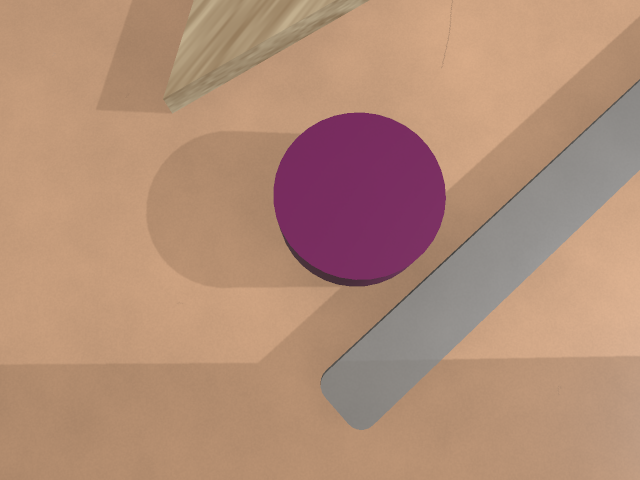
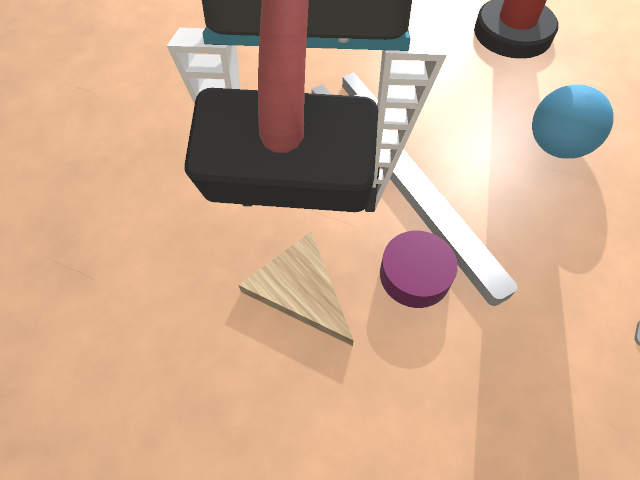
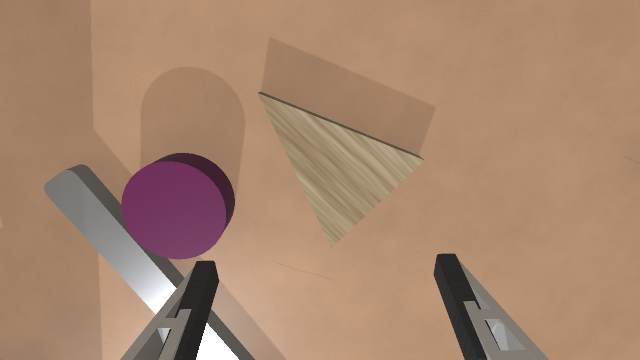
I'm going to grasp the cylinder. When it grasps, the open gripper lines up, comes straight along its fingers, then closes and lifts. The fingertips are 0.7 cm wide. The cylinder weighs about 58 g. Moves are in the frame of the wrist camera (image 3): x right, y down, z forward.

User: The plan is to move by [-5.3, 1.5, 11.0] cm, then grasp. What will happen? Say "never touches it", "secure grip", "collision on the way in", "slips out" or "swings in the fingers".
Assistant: collision on the way in

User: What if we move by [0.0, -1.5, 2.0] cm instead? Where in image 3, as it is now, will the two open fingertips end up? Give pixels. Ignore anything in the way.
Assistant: [232, 216] and [418, 211]

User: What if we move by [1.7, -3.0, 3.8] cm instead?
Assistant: [282, 178] and [446, 173]

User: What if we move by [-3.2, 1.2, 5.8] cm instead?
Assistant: [182, 267] and [328, 262]

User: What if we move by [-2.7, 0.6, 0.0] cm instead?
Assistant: [134, 288] and [350, 281]
